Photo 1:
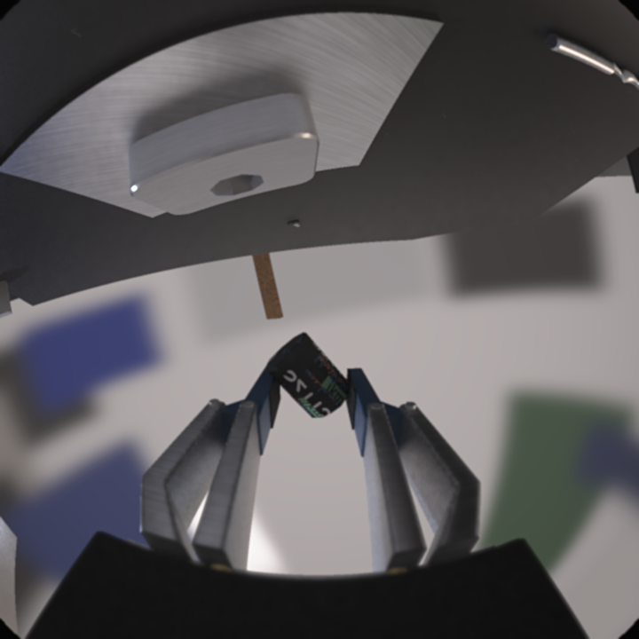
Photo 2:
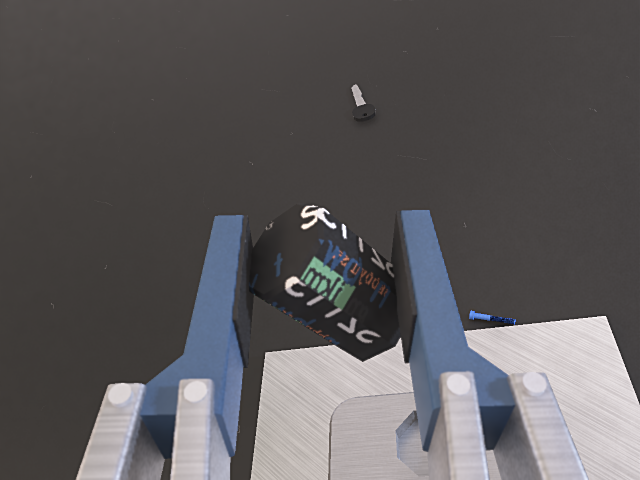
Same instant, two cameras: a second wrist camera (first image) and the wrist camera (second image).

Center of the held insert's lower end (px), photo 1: [284, 348]
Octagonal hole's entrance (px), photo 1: [237, 185]
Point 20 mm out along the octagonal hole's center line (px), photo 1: [243, 219]
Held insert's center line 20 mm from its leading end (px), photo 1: [308, 375]
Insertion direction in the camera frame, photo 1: [-0.21, -0.96, -0.18]
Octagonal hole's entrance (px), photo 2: [430, 441]
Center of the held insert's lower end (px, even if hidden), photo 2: [377, 316]
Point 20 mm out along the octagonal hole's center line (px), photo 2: [424, 420]
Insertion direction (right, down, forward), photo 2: [0.25, 0.67, 0.70]
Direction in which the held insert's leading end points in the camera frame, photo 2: [0.67, 0.51, 0.54]
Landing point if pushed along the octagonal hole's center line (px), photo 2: [415, 442]
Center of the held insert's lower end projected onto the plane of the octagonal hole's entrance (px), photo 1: [248, 182]

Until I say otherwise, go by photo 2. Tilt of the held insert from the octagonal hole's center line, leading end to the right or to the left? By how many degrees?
27° right

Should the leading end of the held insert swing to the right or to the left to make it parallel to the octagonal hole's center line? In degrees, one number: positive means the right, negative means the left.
-27

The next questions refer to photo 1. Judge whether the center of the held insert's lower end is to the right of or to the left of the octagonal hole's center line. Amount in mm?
6 mm right

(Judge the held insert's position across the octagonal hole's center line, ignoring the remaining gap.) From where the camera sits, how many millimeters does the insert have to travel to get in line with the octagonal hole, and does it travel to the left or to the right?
6 mm, to the left
